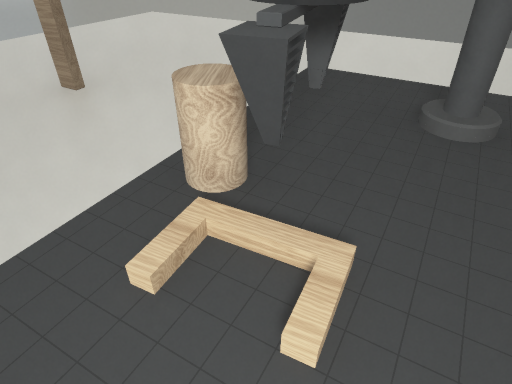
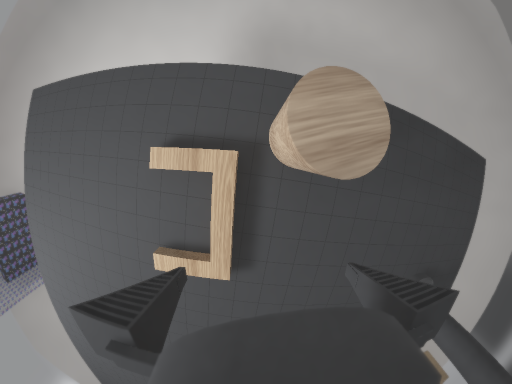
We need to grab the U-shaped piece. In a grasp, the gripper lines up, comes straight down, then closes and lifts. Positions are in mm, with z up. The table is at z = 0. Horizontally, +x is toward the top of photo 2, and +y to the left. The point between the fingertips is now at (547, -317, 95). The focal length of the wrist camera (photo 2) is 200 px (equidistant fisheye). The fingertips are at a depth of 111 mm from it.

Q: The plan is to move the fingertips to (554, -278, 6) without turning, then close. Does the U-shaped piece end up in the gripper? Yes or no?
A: Yes

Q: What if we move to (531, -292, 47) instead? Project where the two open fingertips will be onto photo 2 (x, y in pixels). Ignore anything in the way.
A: (177, 257) and (292, 258)

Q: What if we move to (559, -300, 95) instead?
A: (158, 253) and (324, 254)

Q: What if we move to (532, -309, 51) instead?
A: (194, 259) and (312, 258)

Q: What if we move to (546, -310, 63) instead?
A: (191, 251) and (321, 250)

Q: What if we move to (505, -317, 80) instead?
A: (200, 307) and (327, 303)

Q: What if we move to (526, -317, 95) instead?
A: (191, 299) and (340, 294)

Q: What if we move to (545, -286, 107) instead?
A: (135, 280) and (303, 287)
